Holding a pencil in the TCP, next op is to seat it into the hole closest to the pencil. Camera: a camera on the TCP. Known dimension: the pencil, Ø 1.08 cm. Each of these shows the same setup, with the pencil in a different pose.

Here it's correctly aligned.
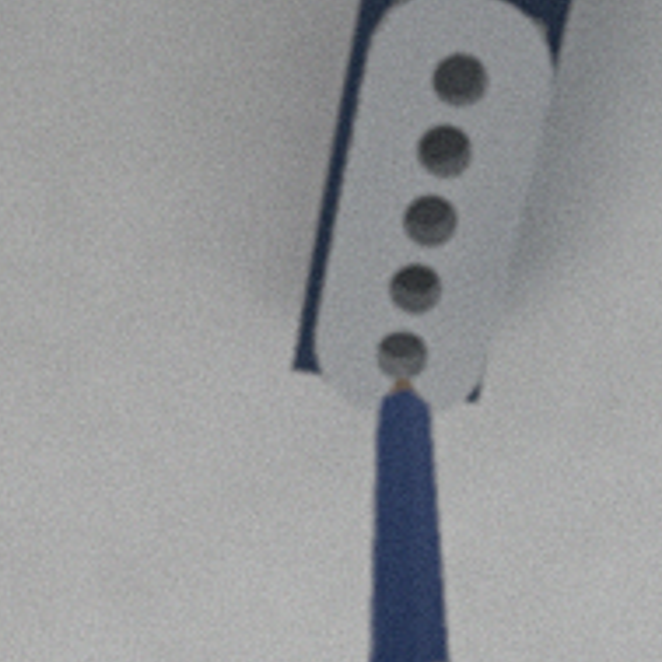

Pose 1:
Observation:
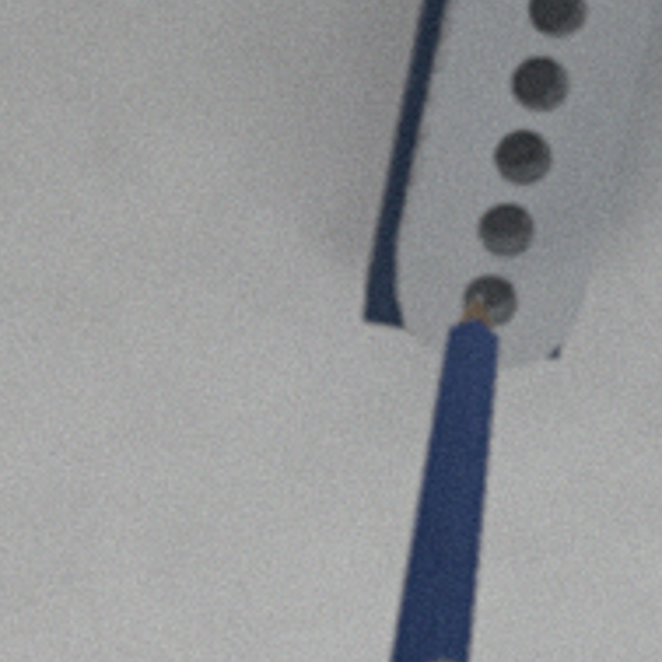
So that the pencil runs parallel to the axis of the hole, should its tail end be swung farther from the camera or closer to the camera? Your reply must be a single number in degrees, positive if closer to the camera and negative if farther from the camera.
+5
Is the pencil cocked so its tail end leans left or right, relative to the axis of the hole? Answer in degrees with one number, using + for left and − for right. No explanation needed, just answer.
+8
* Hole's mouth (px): (490, 301)

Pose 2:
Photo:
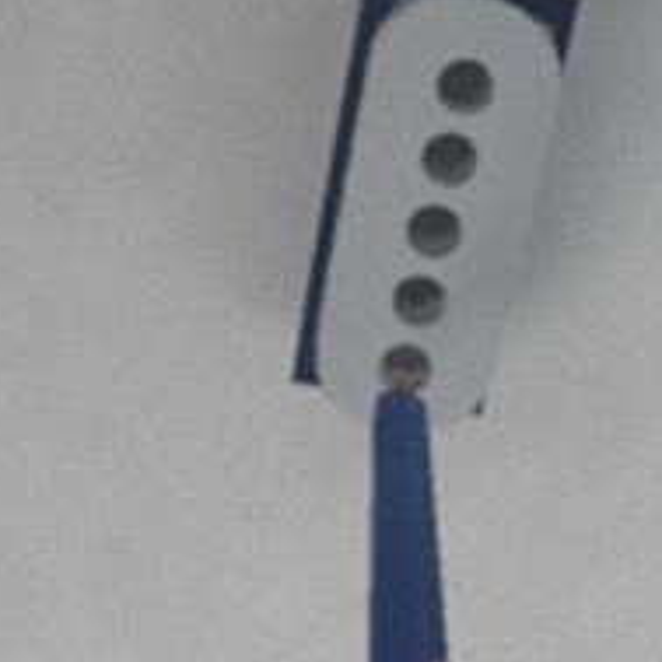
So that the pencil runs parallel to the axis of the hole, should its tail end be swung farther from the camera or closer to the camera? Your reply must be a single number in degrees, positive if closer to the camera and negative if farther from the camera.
0
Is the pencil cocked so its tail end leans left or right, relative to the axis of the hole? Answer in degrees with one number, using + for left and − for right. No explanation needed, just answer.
0
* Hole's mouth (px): (405, 369)

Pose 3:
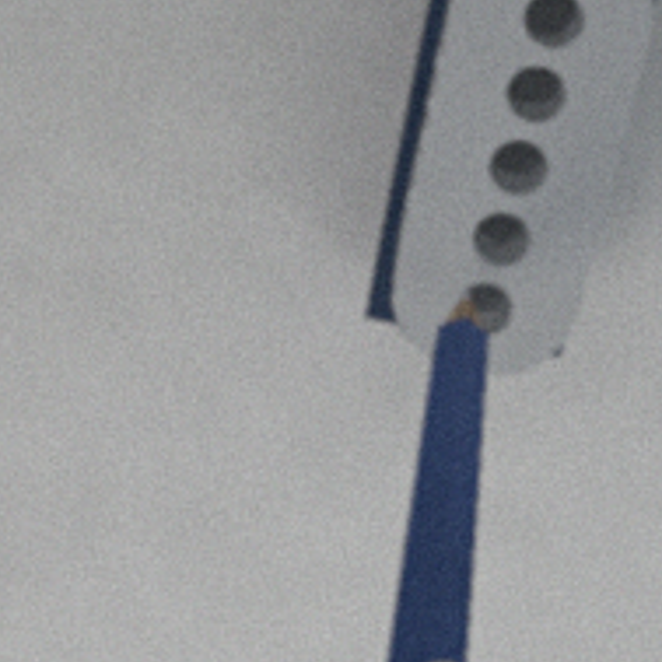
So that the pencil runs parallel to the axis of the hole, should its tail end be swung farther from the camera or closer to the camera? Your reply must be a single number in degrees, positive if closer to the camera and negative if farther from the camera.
+3
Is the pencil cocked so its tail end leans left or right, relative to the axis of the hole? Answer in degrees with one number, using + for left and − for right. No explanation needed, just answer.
+3
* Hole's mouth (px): (484, 309)

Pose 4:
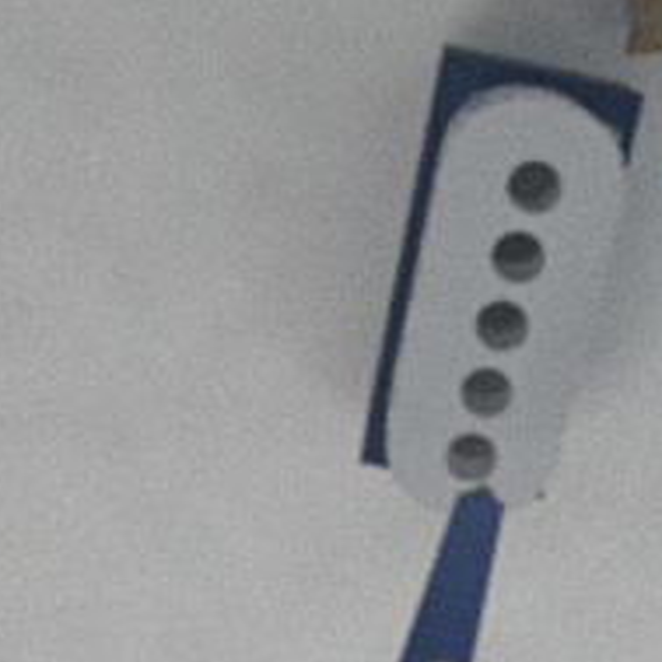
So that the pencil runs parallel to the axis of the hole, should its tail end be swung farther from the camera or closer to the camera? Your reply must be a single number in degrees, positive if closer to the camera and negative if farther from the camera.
-8
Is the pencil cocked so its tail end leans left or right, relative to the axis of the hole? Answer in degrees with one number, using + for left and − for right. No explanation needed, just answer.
+5
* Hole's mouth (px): (471, 457)
